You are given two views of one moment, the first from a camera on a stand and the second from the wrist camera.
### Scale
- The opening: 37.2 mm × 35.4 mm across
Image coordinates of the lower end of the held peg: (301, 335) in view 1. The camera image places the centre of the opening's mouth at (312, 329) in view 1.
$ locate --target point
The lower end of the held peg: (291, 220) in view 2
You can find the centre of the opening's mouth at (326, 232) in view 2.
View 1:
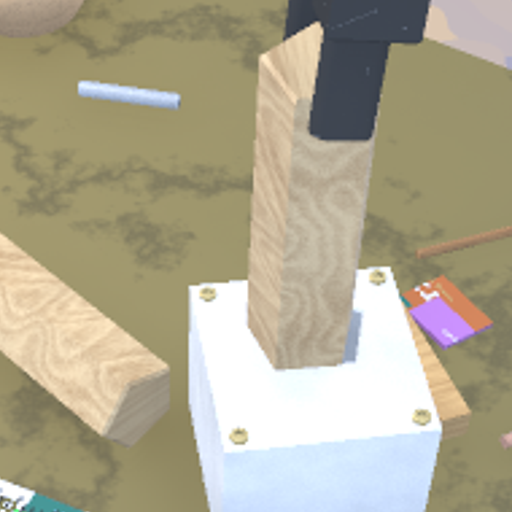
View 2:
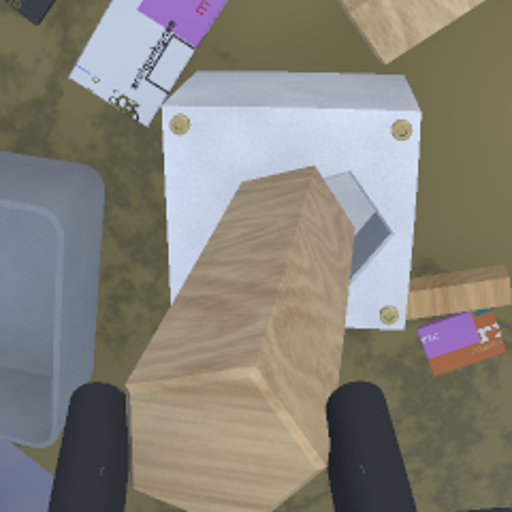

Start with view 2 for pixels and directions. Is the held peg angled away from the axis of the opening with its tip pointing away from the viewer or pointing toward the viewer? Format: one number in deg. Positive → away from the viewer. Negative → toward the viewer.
1
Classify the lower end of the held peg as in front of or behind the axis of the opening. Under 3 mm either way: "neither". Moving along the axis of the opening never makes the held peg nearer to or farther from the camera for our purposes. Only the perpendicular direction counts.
In front
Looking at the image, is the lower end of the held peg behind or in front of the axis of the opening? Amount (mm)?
5.7 mm in front
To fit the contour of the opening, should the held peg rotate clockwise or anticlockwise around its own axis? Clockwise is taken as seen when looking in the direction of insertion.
Anticlockwise
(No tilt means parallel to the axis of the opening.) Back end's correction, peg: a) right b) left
a
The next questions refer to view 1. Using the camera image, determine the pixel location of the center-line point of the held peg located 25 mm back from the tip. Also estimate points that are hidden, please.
(306, 283)
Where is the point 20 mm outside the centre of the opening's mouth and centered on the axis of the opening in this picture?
(317, 286)
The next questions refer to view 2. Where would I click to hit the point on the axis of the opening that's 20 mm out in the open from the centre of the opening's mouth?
(325, 258)
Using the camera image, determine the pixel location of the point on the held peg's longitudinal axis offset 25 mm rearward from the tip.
(281, 253)
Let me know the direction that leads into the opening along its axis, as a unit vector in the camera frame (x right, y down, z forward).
[0.21, -0.38, 0.90]
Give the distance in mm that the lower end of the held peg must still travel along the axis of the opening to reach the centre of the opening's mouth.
8.5 mm
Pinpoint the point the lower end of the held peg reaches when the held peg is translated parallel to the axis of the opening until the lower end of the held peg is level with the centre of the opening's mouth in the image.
(293, 210)
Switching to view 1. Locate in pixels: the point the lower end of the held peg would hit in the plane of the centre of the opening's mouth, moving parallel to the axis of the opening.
(299, 353)
